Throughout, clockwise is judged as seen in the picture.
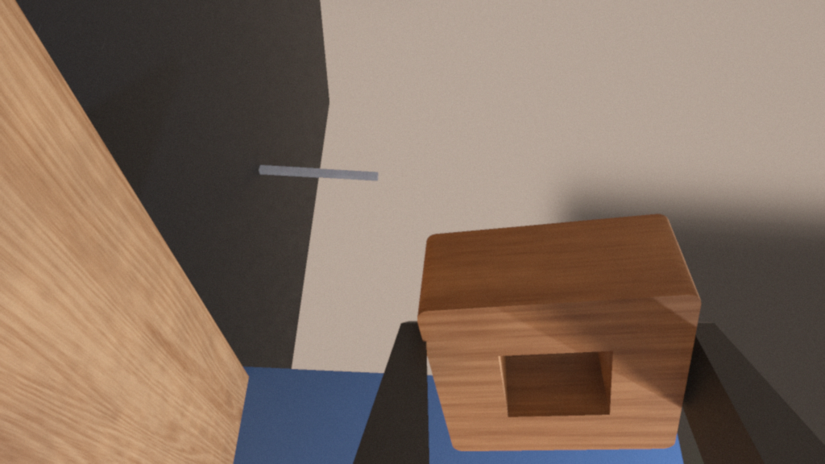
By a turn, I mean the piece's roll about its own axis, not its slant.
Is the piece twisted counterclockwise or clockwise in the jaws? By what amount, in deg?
counterclockwise, 11°
